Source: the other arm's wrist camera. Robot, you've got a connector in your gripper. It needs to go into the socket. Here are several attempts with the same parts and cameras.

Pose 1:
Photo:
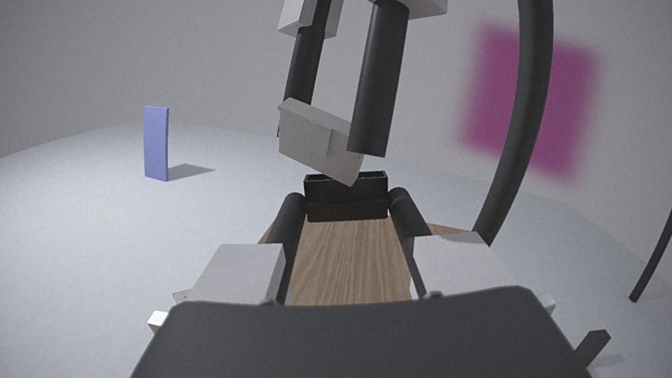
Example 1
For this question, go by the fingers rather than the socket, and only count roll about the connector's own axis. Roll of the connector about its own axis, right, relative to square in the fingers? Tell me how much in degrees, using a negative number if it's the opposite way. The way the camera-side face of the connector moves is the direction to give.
23

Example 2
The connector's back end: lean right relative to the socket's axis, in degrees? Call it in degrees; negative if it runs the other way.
11

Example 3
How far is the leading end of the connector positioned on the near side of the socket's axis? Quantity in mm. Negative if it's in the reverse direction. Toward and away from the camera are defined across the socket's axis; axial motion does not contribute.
11

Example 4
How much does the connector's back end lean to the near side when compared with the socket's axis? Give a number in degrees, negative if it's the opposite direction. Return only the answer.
29

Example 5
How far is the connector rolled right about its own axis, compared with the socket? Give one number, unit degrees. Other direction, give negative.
-24

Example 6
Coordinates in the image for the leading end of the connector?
(317, 163)

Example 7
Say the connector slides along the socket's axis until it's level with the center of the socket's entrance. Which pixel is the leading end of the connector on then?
(318, 184)

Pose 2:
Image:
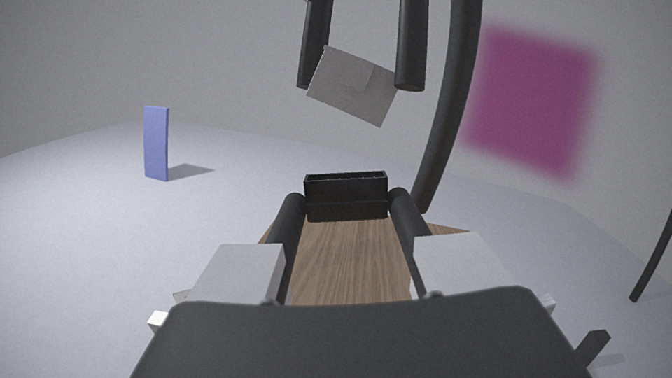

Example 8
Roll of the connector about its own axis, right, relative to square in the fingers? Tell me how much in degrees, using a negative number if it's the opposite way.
22

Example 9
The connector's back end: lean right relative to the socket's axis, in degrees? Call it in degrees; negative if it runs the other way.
26

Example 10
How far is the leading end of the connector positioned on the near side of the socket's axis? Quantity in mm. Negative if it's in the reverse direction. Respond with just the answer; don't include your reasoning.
2

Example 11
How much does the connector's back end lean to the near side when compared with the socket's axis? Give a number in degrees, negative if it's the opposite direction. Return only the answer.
0

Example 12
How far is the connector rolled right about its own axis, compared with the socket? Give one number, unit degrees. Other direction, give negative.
-11

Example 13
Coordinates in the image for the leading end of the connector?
(343, 110)

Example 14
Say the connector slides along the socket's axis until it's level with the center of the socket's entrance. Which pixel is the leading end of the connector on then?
(346, 177)

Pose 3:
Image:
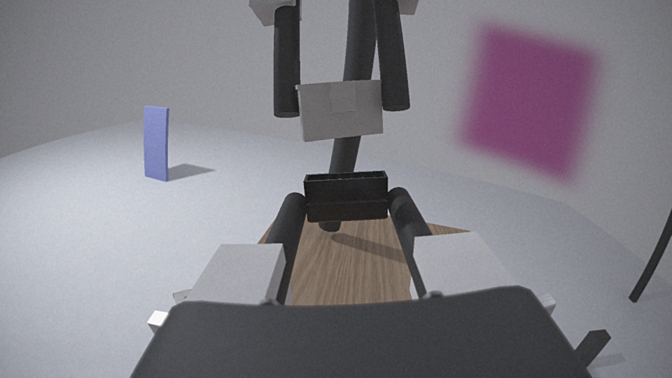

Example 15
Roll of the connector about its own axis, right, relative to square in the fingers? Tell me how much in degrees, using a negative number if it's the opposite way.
18

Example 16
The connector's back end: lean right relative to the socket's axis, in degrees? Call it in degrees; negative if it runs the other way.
-1

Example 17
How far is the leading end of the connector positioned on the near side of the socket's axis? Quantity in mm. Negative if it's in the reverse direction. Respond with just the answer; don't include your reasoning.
4

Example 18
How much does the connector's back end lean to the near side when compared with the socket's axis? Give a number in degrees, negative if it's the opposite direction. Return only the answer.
0

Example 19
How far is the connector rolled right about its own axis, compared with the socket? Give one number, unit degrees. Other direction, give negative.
15

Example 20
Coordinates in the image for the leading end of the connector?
(343, 136)

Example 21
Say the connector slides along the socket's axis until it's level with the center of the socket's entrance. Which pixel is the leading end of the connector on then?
(345, 178)

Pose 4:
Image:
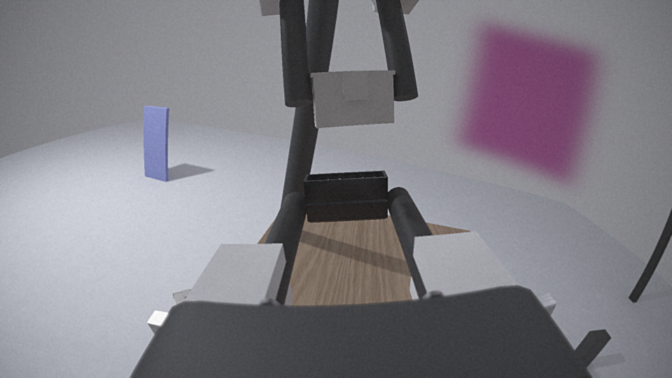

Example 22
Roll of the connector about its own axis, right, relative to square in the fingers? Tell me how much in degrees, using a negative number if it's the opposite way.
0

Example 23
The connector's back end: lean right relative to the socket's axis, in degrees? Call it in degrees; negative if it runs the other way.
0

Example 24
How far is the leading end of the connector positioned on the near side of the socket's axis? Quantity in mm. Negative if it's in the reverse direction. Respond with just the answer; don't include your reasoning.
-1

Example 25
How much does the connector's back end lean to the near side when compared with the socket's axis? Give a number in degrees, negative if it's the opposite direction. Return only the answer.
0

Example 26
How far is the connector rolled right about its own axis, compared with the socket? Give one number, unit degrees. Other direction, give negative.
10

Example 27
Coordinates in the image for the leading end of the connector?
(354, 124)

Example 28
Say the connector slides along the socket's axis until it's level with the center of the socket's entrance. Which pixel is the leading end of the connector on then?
(356, 174)

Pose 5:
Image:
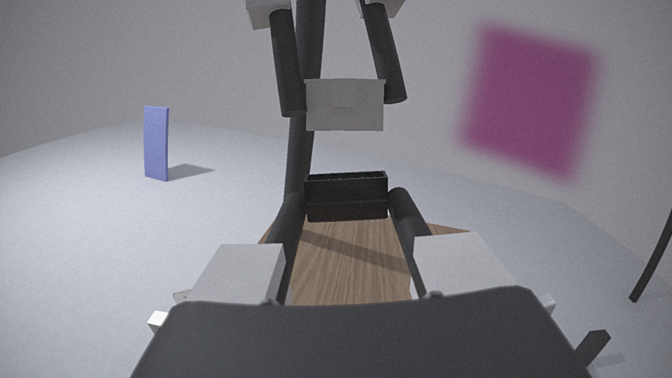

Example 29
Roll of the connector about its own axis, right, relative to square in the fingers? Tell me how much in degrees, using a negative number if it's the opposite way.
-11

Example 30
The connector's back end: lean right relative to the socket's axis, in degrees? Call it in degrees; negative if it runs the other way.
3

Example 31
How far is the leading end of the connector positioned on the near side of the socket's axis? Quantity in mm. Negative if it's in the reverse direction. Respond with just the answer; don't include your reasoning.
-6

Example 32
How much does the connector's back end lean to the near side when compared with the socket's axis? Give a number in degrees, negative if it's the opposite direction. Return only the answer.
-5

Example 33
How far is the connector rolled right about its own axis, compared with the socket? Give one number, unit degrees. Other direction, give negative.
0

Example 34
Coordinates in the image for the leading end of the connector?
(344, 130)

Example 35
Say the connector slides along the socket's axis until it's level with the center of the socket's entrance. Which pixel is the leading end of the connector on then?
(346, 172)

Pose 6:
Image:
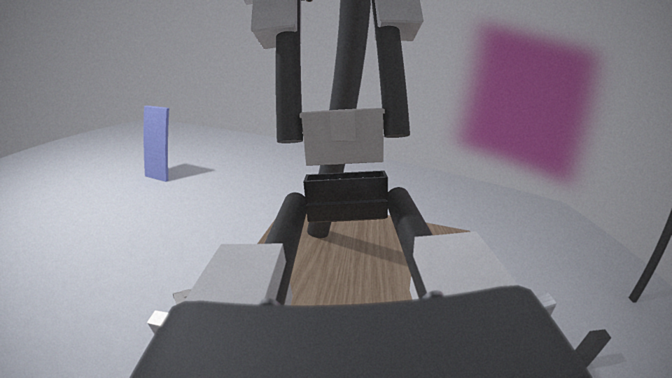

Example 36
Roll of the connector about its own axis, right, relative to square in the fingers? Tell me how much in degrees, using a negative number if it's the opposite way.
0

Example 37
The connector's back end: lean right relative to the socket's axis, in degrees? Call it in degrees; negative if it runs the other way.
0

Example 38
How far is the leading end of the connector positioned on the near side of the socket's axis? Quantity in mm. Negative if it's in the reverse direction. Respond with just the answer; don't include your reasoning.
0

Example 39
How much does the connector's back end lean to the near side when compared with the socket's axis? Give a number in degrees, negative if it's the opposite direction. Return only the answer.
0

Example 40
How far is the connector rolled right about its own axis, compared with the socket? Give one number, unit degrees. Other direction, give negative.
0

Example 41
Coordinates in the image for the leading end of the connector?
(344, 161)

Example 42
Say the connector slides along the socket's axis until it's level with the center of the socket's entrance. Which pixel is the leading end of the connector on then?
(345, 175)

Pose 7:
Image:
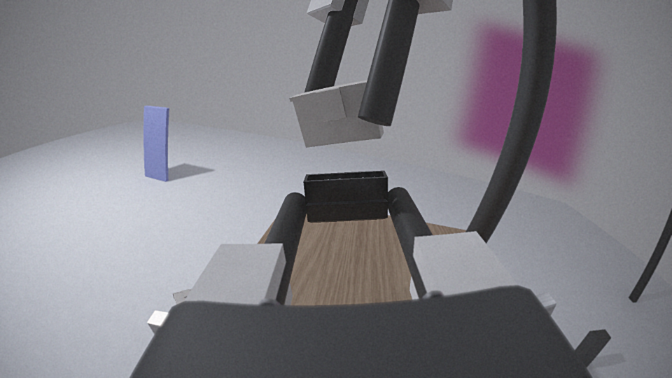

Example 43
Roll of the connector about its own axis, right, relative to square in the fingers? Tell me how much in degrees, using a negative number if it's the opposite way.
32

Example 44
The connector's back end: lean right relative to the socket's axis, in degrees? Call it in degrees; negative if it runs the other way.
-10

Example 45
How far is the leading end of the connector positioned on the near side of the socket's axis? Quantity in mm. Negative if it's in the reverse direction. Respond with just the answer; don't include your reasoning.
3

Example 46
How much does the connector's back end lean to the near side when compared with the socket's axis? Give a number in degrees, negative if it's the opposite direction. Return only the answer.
6

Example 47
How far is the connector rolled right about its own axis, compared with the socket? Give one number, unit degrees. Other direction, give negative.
-19

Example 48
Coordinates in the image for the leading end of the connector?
(343, 140)

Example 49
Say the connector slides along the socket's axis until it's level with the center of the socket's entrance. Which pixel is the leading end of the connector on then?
(345, 177)

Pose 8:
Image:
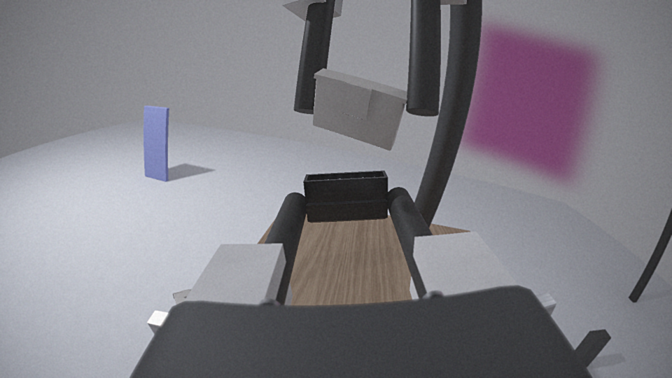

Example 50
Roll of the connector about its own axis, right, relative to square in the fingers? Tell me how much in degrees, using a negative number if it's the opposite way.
5

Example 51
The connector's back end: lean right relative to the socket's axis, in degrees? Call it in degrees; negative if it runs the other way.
10

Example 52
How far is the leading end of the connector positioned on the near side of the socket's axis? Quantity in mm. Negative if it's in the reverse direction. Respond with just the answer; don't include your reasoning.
7

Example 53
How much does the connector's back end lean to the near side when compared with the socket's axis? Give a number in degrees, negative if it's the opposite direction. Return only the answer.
24

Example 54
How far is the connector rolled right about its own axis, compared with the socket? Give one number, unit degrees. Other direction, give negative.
-22

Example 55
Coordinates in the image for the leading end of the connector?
(353, 133)

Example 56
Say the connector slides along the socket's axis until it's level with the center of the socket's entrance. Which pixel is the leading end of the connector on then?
(355, 179)
